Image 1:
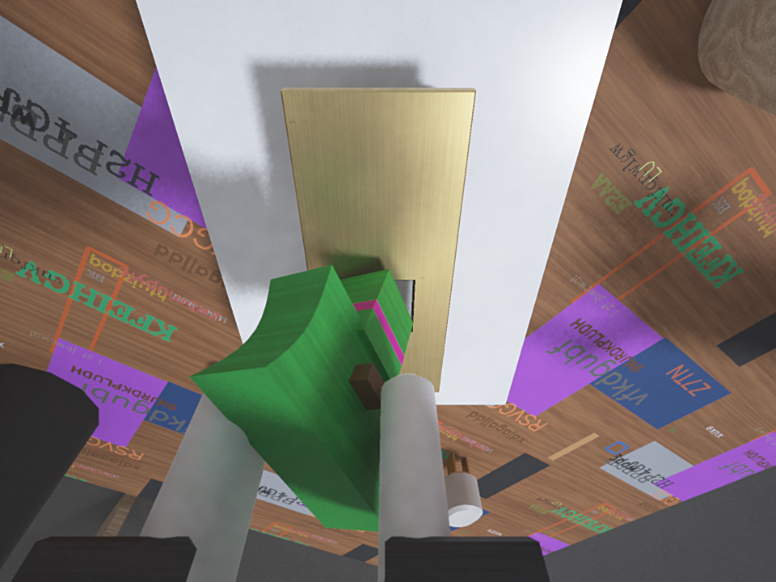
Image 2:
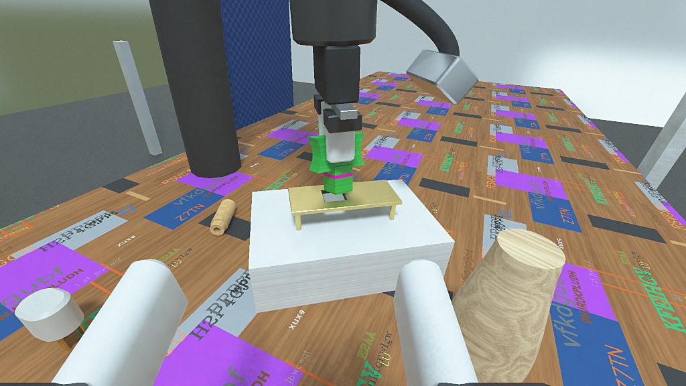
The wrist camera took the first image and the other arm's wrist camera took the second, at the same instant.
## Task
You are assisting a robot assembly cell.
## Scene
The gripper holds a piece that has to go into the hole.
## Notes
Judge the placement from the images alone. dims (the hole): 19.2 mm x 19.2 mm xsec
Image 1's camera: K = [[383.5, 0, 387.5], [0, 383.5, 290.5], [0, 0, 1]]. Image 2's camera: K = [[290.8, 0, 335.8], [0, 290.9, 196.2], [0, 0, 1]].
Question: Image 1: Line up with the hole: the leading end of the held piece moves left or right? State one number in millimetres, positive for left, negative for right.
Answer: -2.4

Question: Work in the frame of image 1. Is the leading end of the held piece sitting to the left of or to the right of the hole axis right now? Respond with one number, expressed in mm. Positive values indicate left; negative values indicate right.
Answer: +2.4

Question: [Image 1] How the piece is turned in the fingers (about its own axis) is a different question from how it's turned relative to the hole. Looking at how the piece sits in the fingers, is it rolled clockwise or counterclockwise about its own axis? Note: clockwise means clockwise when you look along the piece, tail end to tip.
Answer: counterclockwise

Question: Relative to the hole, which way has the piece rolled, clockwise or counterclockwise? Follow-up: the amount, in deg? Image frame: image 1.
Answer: 22.1° counterclockwise

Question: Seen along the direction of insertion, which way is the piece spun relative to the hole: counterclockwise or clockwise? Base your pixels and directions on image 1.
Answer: It's spun counterclockwise.

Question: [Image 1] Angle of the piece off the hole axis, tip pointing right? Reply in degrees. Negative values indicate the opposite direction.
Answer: +13.3

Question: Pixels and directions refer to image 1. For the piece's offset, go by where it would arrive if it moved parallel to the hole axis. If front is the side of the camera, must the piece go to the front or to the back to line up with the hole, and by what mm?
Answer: To the back, 4.5 mm.

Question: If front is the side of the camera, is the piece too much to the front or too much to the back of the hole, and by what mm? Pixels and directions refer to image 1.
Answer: Too much to the front, 4.5 mm.

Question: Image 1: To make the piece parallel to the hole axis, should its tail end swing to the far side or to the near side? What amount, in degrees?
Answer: 0.9° to the near side
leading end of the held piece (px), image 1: [372, 300]
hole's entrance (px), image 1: [380, 307]
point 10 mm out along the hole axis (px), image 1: [379, 329]
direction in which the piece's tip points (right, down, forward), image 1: [0.23, -0.58, 0.78]
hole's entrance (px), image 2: [333, 195]
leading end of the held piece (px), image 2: [338, 190]
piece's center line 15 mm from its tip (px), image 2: [337, 174]
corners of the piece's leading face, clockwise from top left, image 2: [324, 190], [340, 186], [351, 191], [335, 195]
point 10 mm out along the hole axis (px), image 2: [333, 185]
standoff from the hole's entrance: 2.8 mm
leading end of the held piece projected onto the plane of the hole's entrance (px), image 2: [338, 193]
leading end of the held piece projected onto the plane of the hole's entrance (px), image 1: [372, 294]
